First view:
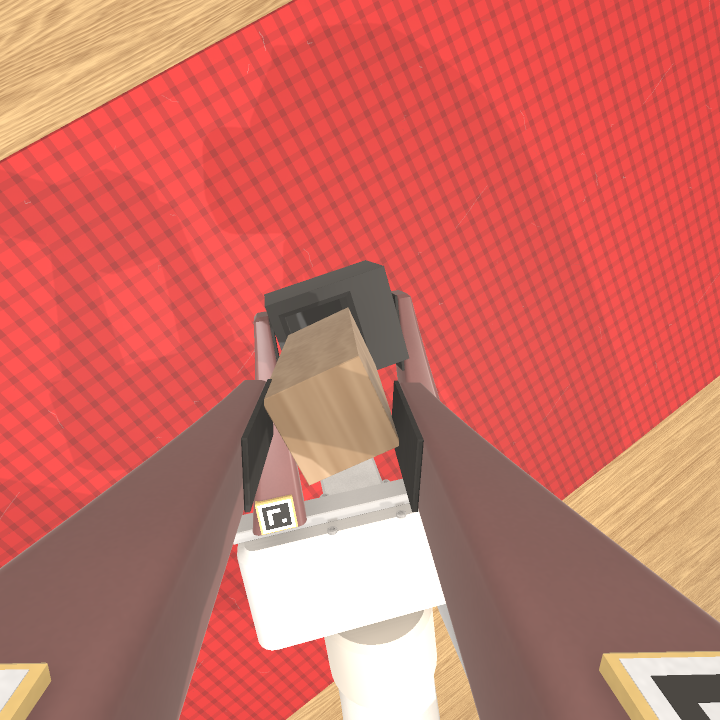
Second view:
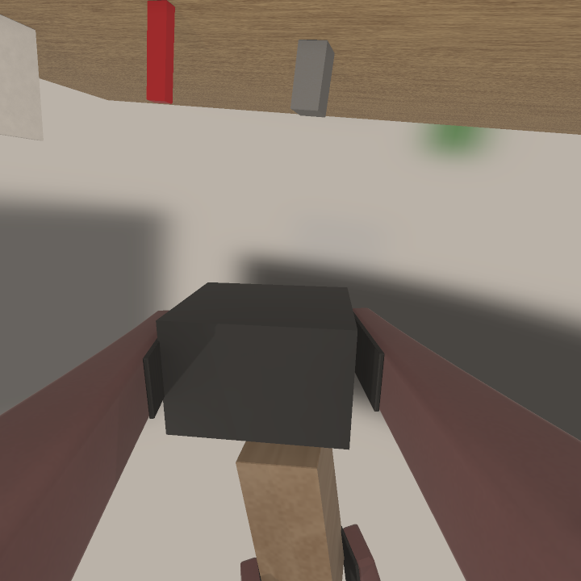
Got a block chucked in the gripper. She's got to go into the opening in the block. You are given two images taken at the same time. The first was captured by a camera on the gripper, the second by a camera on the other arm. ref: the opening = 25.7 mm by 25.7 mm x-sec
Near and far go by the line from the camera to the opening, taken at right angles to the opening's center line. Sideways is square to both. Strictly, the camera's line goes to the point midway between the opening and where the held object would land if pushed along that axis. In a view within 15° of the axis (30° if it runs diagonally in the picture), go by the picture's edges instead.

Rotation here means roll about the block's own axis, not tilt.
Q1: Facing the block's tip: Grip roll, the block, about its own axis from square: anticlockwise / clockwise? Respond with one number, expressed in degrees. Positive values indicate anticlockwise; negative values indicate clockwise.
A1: -27
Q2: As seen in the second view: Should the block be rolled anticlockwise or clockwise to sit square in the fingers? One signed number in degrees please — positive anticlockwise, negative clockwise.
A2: 27
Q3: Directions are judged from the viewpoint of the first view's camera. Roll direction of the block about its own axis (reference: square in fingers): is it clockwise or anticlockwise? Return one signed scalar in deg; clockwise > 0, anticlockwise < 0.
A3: -27
